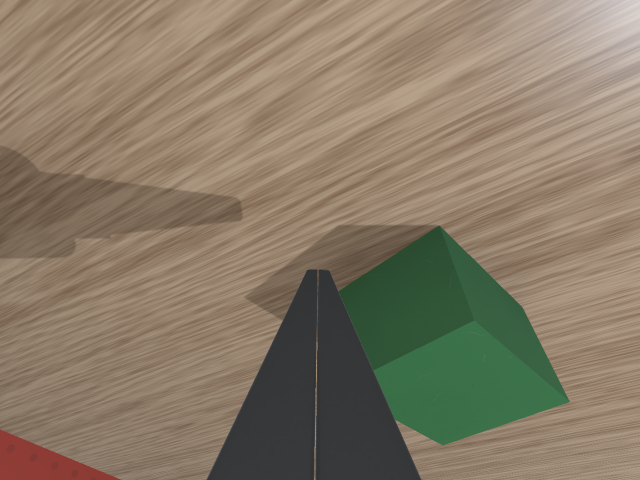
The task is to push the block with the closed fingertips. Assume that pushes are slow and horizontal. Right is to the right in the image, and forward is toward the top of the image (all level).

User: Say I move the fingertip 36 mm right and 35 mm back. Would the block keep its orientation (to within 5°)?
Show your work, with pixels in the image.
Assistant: The push goes from (318, 277) to (430, 354).
In the image, it goes mostly right.
The center of mass is at (441, 342). Projected to the push's height, it's at (448, 369).
The push's line passes through the center of mass.
Pushing right, through the center of mass, slides it with almost no turn.
Answer: Yes.
